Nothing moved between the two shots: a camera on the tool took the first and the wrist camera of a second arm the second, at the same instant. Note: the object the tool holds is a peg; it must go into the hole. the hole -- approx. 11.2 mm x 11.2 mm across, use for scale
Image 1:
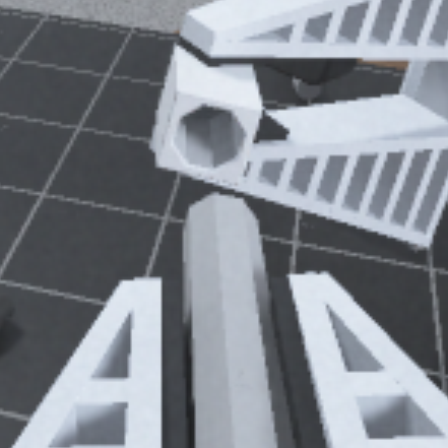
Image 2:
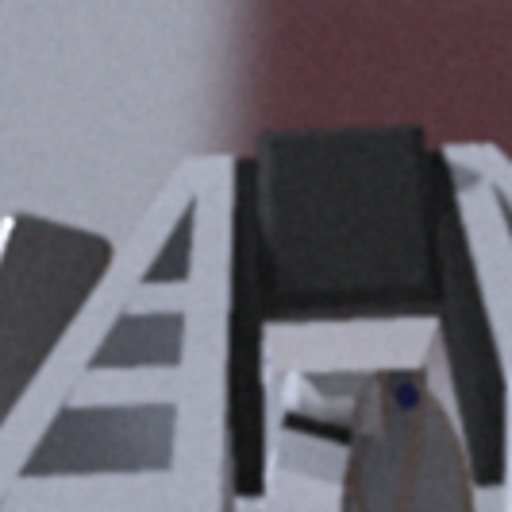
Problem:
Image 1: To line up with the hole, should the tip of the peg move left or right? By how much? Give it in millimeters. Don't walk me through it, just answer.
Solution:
0.4 mm left
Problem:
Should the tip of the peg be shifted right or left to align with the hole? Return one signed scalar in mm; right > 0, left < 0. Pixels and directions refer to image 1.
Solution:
-0.4
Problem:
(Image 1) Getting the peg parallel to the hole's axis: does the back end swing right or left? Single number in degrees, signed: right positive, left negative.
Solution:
+0.5
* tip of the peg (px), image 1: (220,226)
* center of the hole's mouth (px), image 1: (208,138)
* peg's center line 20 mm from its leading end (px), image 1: (228,316)
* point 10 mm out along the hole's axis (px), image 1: (211,167)
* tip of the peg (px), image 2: (336,352)
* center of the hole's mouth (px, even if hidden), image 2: (339,291)
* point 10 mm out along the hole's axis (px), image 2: (337,314)
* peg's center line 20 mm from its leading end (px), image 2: (333,381)
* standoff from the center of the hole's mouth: 26.8 mm
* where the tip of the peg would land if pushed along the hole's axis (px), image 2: (342,296)
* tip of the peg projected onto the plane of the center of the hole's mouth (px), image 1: (211,140)
